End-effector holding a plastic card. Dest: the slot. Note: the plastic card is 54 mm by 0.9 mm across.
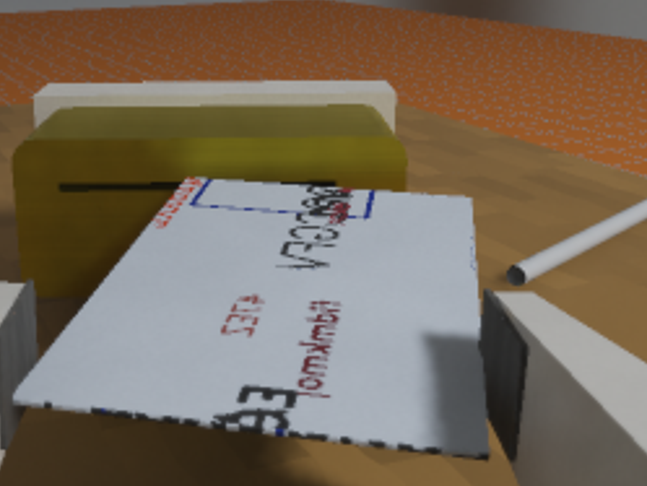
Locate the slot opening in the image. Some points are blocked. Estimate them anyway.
[196, 186]
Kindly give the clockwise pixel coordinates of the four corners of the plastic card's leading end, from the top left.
[194, 177], [463, 196], [463, 201], [194, 181]
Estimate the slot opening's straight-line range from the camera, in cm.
19.6 cm
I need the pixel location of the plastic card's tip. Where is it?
[325, 188]
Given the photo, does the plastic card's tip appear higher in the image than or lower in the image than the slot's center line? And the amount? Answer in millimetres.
1.5 mm higher
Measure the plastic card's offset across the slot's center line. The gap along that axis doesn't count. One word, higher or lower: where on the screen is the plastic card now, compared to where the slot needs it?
higher
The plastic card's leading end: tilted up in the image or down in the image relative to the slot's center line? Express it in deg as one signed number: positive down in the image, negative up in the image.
-4
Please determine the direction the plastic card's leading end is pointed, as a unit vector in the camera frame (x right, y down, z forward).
[0.21, -0.36, 0.91]
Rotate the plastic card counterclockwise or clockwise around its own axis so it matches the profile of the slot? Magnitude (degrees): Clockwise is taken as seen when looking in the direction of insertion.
2 degrees counterclockwise
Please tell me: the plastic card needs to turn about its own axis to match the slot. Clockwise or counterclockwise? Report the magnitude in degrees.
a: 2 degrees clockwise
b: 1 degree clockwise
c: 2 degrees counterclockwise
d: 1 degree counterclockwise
c
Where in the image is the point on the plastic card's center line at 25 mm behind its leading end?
[308, 235]
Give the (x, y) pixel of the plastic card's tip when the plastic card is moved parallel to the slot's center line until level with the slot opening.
[322, 179]
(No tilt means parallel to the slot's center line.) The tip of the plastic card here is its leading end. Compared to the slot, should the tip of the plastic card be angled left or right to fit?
Left.
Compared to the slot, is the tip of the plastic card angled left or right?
Right.
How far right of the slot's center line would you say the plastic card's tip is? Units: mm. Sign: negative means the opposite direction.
24.8
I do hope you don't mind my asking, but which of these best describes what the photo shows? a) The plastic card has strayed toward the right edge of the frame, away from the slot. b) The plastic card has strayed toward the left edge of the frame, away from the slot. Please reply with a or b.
a
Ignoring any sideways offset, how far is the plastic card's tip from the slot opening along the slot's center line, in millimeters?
Hard to tell from nearly end-on: roughly 0 to 18 mm. A look from the side would settle it.
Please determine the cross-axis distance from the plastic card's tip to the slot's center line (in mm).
24.8
